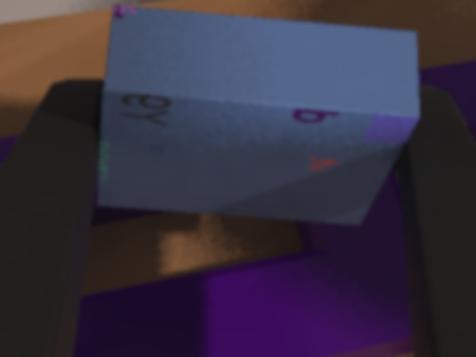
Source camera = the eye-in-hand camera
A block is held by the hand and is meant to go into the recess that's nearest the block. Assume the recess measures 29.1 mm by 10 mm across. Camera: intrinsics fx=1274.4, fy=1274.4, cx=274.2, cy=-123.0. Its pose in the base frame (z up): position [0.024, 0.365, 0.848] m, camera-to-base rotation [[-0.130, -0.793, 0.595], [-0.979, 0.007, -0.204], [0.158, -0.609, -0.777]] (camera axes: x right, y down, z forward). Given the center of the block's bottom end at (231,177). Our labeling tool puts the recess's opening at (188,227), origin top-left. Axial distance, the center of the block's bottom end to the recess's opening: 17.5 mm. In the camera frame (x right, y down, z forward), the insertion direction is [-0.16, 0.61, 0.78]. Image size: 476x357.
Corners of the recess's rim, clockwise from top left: (57,210), (294,167), (317,244), (71,293)
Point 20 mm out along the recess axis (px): (208,152)
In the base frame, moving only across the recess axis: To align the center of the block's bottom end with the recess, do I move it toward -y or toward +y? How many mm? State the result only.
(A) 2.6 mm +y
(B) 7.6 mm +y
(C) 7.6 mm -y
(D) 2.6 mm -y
A
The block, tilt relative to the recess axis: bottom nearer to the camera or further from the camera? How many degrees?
4° further
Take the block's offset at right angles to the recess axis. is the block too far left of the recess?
no
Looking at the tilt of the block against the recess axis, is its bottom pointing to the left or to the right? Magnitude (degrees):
1° right
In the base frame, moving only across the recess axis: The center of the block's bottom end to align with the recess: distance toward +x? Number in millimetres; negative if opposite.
1.8
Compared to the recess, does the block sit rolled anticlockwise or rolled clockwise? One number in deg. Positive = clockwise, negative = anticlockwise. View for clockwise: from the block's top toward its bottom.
16
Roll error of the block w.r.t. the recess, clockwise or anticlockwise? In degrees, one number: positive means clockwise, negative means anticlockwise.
16
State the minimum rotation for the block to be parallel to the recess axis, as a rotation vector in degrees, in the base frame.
[2, 4, 0]
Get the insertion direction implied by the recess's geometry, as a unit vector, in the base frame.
[0.00, 0.00, -1.00]
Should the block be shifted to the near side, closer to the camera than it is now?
No
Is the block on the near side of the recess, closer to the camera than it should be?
Yes
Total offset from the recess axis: 3.2 mm
